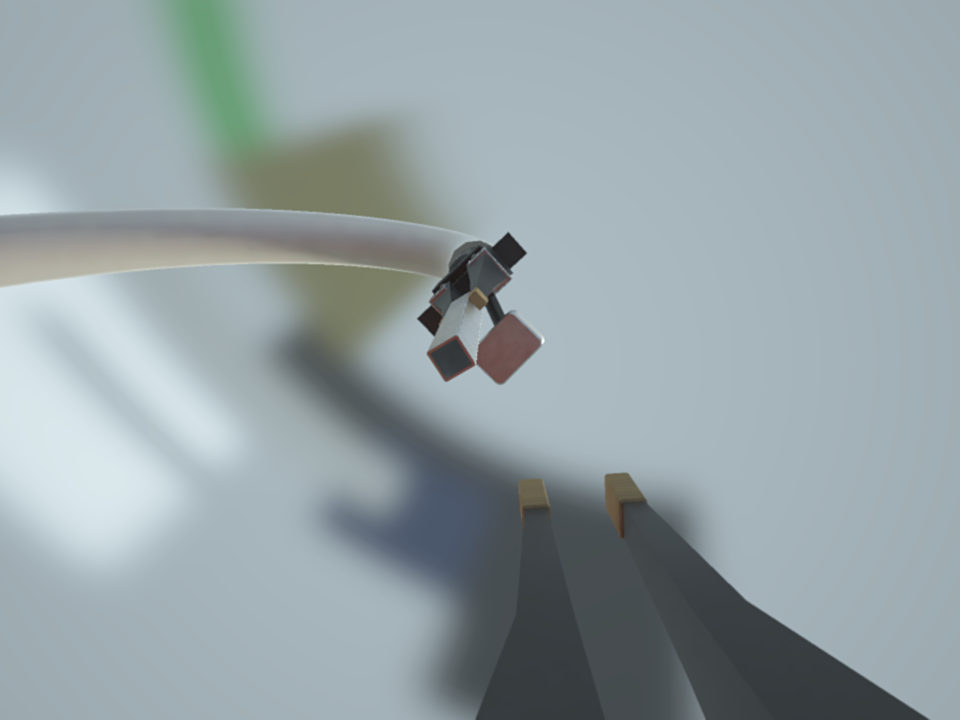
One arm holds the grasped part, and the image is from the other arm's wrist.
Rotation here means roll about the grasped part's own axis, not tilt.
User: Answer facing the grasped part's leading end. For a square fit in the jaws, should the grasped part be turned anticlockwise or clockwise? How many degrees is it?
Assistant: 12° anticlockwise
